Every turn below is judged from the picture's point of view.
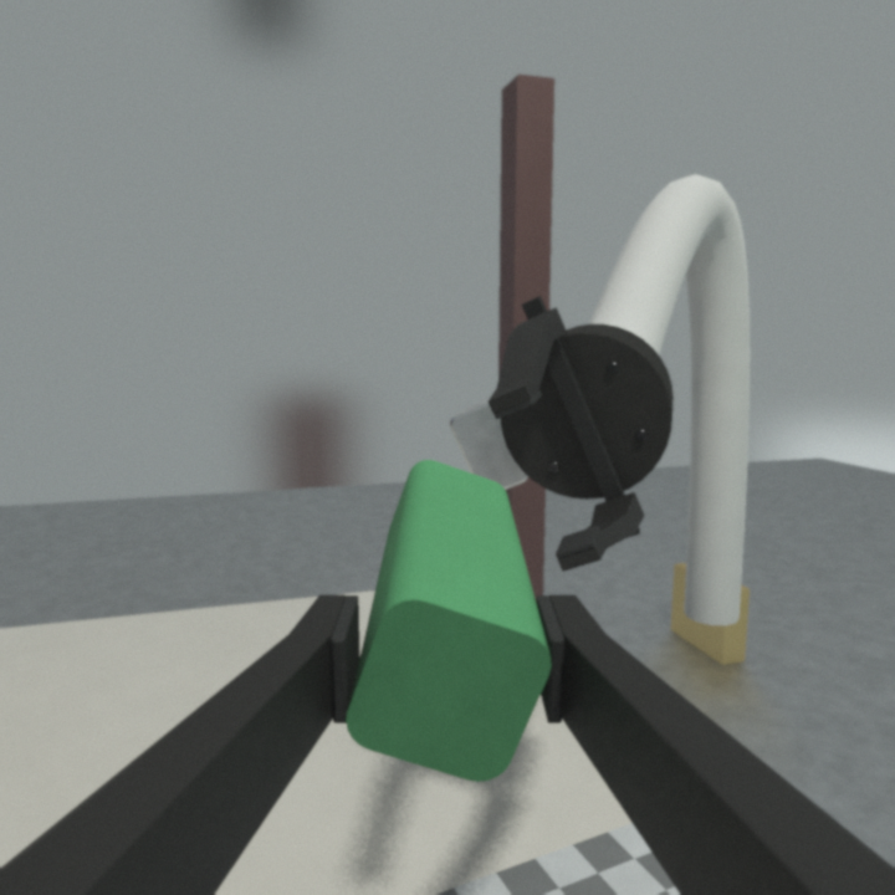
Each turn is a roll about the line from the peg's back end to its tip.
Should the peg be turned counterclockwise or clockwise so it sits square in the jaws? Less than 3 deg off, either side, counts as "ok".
Counterclockwise
